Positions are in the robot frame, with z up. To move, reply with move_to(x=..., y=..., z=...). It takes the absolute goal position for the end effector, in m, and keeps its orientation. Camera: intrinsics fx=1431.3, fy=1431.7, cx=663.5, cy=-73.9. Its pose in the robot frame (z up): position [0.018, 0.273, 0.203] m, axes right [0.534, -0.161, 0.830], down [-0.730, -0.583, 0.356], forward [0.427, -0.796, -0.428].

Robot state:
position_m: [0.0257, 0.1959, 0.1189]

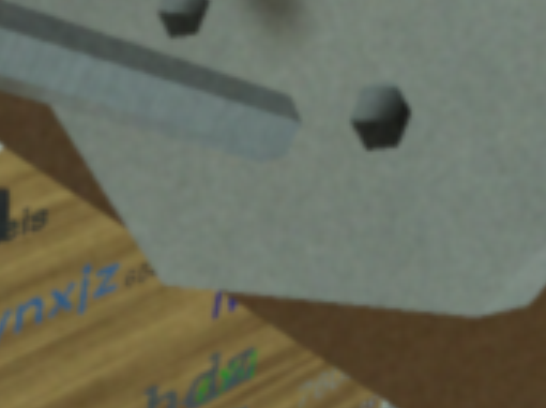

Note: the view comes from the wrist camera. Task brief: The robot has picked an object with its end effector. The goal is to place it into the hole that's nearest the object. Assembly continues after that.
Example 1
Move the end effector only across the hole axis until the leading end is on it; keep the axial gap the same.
move_to(x=0.0279, y=0.1972, z=0.1215)
